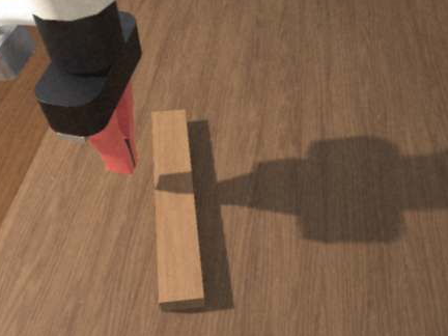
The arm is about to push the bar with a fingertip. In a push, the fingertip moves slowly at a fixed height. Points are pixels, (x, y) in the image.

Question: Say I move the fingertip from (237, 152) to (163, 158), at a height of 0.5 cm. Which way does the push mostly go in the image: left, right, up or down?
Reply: left

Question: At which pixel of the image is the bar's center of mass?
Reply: (175, 197)

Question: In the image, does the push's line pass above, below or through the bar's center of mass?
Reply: Above it

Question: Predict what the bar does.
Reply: It slides, and turns counterclockwise by about 20° (seen from above).
